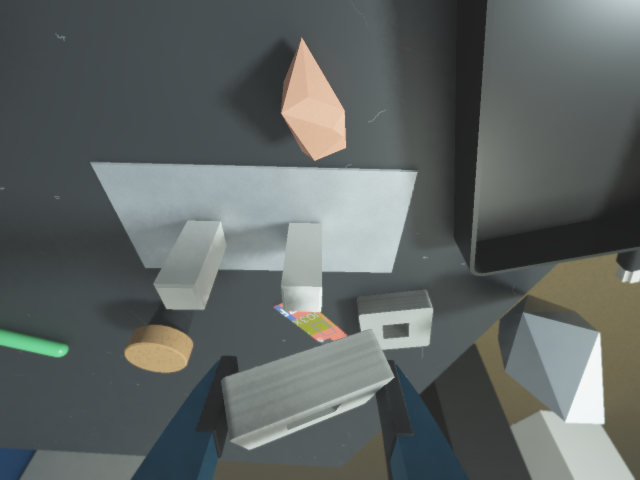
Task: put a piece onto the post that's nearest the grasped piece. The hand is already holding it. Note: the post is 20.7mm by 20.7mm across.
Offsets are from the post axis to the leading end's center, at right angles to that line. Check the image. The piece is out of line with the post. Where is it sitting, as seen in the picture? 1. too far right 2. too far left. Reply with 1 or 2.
1
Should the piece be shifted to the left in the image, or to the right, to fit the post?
It should be shifted to the left.
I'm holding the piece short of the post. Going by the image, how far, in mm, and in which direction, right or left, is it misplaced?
1 mm, right
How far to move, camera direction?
3 mm away from the camera.
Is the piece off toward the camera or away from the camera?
toward the camera
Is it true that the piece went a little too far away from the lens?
No
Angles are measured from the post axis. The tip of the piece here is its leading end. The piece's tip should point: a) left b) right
b
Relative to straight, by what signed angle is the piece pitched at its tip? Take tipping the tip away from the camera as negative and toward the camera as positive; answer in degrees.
+11°
